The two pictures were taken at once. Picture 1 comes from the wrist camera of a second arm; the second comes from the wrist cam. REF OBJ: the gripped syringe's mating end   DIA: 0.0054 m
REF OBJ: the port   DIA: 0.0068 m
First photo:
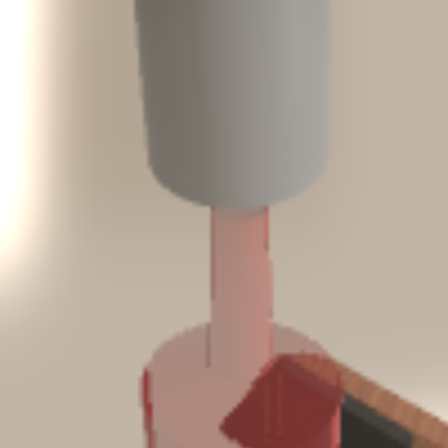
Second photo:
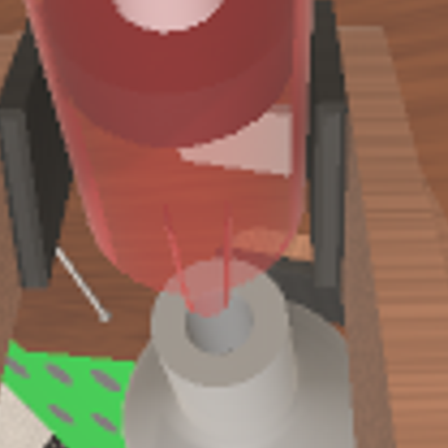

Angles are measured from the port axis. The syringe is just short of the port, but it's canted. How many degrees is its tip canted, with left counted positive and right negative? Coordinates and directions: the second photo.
+4°
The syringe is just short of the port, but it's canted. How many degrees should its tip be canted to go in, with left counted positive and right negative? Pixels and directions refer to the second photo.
-4°
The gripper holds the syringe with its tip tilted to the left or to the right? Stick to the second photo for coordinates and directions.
The tip is tilted to the left.
